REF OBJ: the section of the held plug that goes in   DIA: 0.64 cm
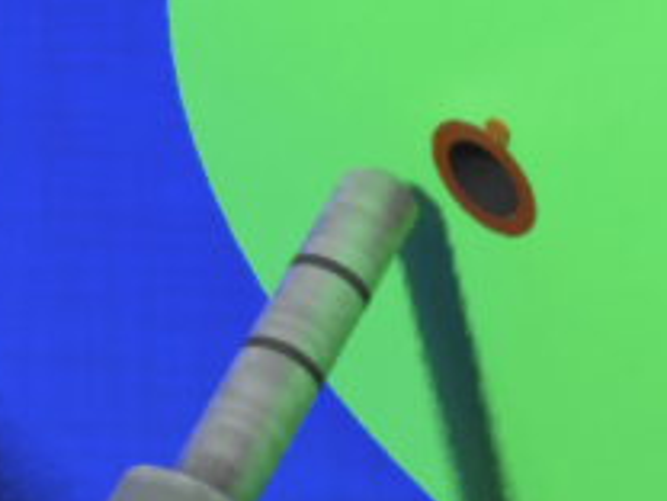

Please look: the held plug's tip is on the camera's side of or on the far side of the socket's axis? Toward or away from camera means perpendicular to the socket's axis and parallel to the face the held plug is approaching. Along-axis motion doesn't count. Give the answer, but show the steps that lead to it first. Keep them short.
Tip at (384, 186), socket at (483, 178)
Gap along the axis ≈ 2.7 mm
Pushed straight in, it lands at (409, 165)
Its miss has a component of 49.0 px away from the camera
Scale that way ≈ 7.07 px/mm
Offset = 49.0 / 7.07 = 6.9 mm
Final answer: Far side

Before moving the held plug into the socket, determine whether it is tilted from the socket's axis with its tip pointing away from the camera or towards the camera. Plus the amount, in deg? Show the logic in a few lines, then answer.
If it were straight, the held plug would be seen about 61° from end-on
It's seen about 60° from end-on
Its tail end leans 61 - 60 = 1° towards the camera, so its tip points away from the camera
Final answer: Away, 1°

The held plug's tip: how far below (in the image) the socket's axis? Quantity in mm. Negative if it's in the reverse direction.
-4.1
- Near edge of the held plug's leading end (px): (396, 175)
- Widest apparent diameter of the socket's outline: 94 px
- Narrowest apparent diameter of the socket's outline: 49 px
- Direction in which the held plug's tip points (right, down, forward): [0.47, -0.79, 0.38]
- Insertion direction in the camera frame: [0.72, -0.58, 0.36]
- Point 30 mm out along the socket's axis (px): (183, 425)
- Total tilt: 19°
